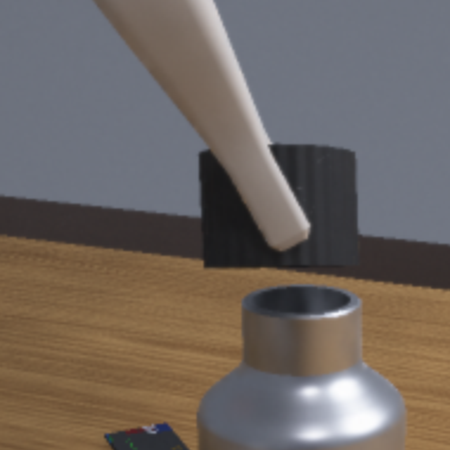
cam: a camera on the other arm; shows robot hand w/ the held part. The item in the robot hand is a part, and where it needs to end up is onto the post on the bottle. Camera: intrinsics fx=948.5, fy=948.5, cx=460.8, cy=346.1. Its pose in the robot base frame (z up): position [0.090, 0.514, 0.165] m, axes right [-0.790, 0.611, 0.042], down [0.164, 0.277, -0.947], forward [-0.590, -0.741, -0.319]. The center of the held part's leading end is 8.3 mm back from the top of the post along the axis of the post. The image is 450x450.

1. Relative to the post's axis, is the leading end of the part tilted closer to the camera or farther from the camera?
closer
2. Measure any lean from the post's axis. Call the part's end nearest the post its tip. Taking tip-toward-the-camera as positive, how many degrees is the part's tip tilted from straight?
15 degrees
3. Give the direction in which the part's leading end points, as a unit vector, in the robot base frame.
[0.10, 0.24, -0.97]
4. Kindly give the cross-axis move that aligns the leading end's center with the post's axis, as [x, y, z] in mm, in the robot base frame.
[-5.0, -0.6, 0.0]
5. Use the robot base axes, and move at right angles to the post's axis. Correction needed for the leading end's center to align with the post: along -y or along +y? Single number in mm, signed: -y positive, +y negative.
1
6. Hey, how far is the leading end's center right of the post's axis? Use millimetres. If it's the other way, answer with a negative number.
-4
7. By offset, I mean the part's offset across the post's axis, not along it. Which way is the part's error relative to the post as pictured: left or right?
Left
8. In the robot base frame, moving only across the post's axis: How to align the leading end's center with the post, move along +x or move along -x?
-x
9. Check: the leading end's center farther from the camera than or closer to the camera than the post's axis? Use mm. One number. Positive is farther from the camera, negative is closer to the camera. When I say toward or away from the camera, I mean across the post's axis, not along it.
-3
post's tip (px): (301, 299)
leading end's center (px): (282, 266)
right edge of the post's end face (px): (358, 298)
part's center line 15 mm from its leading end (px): (279, 198)
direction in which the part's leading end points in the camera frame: [0.03, 1.00, 0.08]
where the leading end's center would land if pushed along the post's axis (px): (283, 302)
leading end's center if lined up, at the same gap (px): (301, 263)
